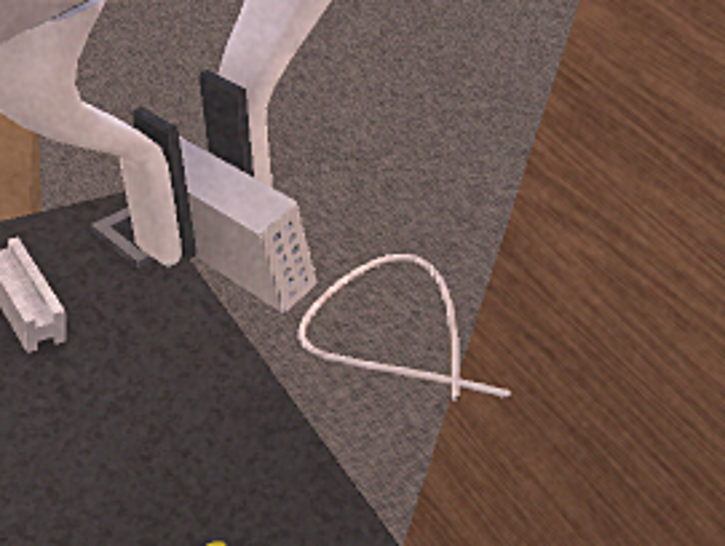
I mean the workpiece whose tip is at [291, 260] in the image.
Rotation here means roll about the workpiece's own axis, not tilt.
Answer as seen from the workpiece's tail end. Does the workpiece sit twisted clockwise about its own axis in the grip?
yes
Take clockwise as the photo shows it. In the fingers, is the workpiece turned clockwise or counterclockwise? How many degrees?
11 degrees counterclockwise
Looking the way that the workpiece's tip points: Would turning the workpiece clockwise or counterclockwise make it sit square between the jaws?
counterclockwise
